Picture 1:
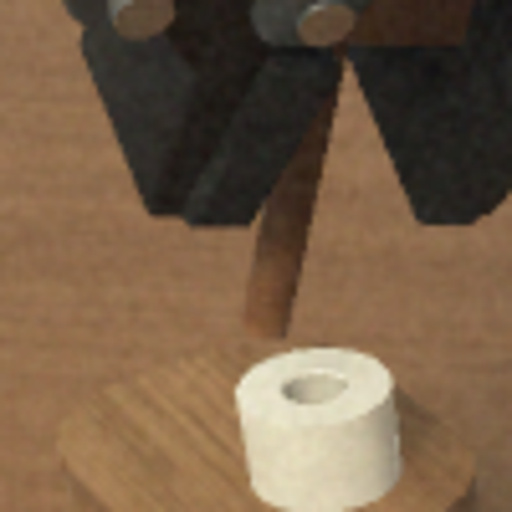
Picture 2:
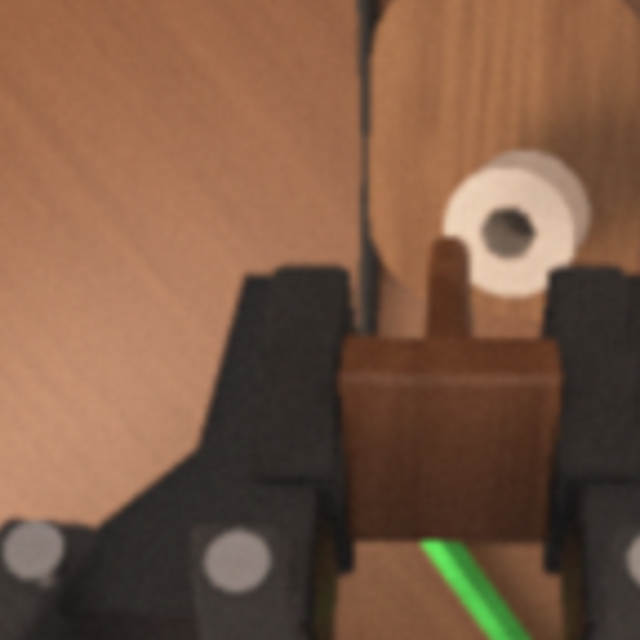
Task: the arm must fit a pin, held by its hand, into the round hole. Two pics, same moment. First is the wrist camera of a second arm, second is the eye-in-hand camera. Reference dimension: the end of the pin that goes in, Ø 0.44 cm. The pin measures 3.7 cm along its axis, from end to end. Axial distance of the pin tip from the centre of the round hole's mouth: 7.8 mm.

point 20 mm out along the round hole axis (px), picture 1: (285,184)
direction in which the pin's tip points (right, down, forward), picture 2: [0.00, -0.39, 0.92]
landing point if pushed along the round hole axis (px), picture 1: (275,404)

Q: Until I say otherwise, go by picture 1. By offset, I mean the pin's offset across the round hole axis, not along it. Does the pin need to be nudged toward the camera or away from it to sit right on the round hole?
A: Away from it
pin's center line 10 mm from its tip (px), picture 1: (284,227)
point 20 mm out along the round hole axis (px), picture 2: (458,290)
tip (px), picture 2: (449,254)
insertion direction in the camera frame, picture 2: [0.28, -0.23, 0.93]
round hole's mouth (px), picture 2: (508,233)
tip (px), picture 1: (263,327)
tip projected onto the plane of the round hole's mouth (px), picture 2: (468,234)

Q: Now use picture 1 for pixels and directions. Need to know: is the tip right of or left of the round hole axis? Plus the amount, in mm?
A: 4 mm left

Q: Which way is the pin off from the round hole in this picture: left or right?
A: left
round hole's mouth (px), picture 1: (314,386)

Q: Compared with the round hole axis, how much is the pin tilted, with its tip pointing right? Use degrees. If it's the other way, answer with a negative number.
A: -19

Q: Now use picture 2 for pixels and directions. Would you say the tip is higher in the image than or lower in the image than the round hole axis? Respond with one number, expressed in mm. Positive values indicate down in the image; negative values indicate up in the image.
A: +1

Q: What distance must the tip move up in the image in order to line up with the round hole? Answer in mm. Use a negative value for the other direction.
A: +1
